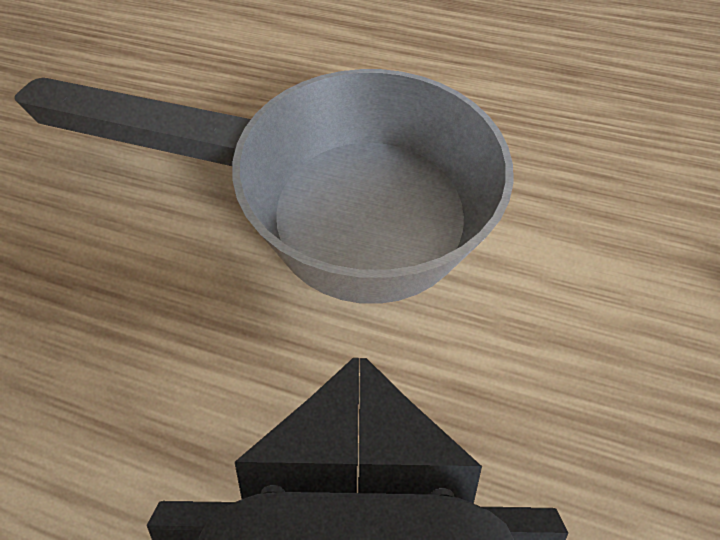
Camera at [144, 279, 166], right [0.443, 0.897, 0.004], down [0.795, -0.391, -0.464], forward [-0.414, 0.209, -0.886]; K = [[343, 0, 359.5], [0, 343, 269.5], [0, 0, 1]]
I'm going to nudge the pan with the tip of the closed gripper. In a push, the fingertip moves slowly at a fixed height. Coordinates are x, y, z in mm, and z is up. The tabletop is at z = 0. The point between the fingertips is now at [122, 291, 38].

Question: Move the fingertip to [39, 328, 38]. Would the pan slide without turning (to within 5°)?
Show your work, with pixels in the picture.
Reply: The push goes from [359, 371] to [352, 180].
In the picture, it goes mostly up.
The center of mass is at [351, 189]. Projected to the push's height, it's at [350, 161].
The push's line passes through the center of mass.
Pushing up, through the center of mass, slides it with almost no turn.
Answer: Yes

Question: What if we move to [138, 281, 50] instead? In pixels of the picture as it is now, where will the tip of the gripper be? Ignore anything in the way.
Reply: [352, 426]

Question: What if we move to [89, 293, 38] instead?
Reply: [328, 294]

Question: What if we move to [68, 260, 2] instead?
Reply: [256, 314]

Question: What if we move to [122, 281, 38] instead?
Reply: [336, 384]
